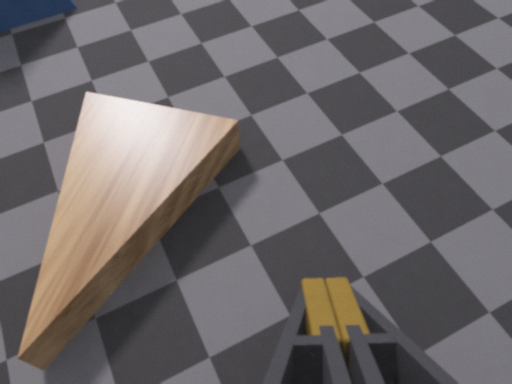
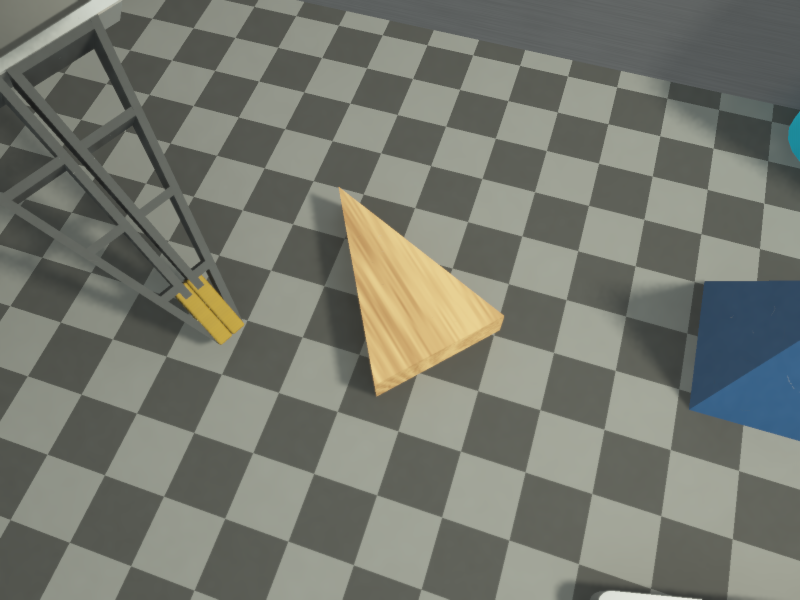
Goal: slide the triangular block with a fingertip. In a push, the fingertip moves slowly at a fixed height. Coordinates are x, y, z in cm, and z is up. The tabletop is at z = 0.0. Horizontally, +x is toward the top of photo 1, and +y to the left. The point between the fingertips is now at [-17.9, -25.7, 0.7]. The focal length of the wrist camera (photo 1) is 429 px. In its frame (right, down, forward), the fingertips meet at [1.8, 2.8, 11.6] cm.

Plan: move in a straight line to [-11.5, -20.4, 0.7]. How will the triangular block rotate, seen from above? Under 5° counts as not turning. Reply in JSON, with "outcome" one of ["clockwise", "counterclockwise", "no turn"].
{"outcome": "counterclockwise"}

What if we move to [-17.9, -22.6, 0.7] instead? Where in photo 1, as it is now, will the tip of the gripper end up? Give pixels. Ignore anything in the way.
[210, 296]

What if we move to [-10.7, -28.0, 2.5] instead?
[381, 63]

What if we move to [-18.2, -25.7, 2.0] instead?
[330, 288]

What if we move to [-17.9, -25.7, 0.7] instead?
[325, 295]
